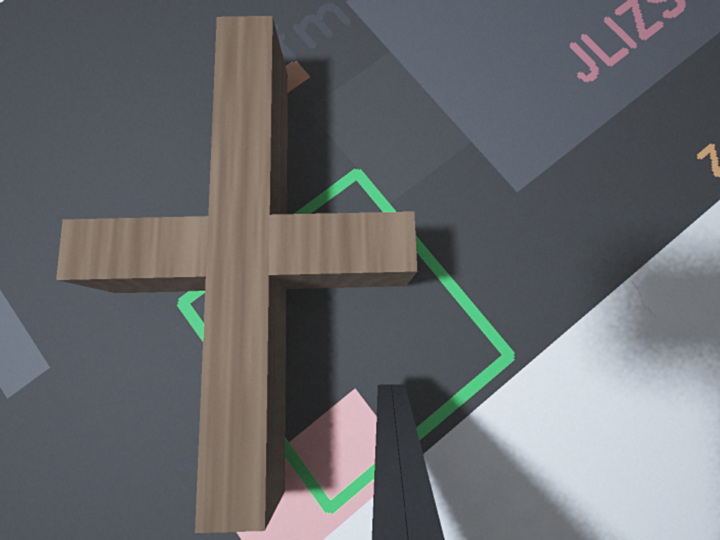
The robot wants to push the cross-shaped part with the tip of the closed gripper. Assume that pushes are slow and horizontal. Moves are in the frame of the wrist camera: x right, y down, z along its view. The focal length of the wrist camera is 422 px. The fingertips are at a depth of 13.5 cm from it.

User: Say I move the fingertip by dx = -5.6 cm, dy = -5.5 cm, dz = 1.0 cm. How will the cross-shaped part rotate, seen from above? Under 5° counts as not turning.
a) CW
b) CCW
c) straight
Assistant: c
